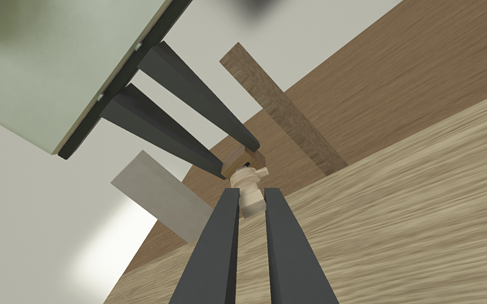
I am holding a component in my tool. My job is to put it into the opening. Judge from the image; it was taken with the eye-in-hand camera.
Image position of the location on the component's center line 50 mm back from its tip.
(252, 204)

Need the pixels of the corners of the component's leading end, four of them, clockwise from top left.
(235, 169), (245, 165), (246, 167), (236, 172)

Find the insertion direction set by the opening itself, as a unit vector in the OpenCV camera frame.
[0.02, -0.36, 0.93]

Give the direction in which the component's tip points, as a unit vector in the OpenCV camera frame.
[-0.10, -0.23, 0.97]

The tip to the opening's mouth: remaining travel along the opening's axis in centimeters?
0.68 cm

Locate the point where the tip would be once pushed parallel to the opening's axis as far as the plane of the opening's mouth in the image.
(241, 164)

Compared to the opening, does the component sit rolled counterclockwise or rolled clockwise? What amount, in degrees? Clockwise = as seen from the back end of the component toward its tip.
clockwise, 24.5°

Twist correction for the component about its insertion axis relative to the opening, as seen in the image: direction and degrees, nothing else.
counterclockwise 24.5°

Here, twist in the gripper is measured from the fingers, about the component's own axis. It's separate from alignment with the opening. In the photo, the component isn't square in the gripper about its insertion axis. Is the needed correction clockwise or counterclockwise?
Clockwise

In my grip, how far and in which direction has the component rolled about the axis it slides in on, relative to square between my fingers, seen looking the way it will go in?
21.1° counterclockwise

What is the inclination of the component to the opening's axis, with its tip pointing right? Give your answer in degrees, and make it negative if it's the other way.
-6.7

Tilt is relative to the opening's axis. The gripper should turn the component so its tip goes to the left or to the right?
So the tip goes to the right.

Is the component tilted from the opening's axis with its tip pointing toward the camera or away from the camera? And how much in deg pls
away, 8.3°

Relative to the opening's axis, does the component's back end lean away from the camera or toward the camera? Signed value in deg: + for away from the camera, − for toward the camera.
-8.3
